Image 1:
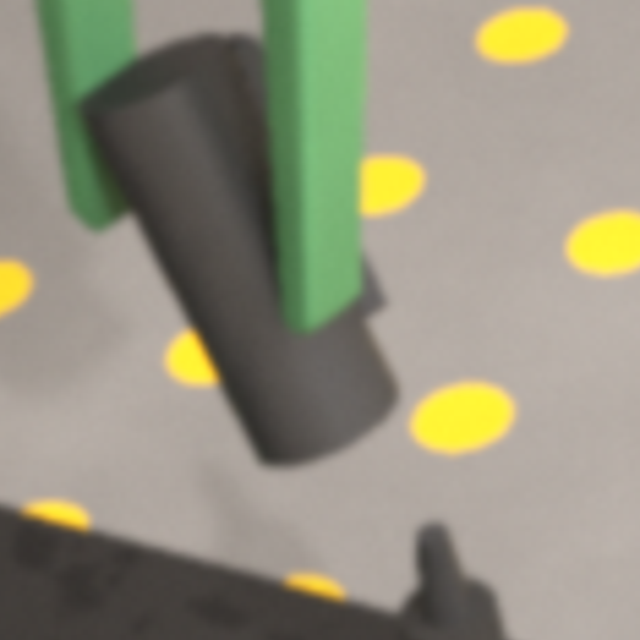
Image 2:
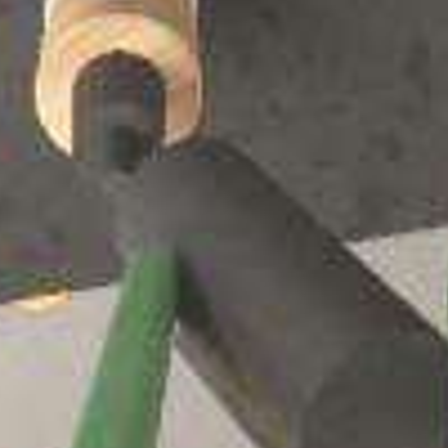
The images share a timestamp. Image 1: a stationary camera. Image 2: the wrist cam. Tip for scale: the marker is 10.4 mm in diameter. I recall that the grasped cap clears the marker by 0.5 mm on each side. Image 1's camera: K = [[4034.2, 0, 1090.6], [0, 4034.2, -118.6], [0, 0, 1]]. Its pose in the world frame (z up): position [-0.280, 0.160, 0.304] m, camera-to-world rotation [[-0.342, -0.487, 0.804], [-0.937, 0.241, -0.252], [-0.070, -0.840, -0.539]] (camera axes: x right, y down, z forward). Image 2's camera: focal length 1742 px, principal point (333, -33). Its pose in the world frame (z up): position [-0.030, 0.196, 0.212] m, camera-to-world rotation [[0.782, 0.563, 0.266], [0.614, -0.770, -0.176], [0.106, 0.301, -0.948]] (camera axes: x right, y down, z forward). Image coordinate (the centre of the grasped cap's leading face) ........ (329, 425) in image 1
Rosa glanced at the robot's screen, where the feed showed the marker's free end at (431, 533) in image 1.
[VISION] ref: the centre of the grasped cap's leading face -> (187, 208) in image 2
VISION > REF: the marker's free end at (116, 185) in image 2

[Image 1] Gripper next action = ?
Tilt the grasped cap's tail end 13.0 deg to the right and 16.9 deg nearer to the camera, pivoting on its leading end. Shift the grasped cap 7 mm to the right and 3 mm nearer to the camera. Then slide it straight on.
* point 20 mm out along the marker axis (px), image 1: (396, 365)
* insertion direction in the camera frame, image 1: [0.07, 0.84, 0.54]
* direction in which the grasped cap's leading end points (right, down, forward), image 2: [-0.46, -0.29, 0.84]
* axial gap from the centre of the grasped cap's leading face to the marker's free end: 13 mm
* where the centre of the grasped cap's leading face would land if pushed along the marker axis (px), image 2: (183, 150)
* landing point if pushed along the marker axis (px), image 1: (353, 533)
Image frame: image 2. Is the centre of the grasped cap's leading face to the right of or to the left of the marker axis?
right
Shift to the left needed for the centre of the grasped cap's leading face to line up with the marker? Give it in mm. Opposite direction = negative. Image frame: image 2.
+6
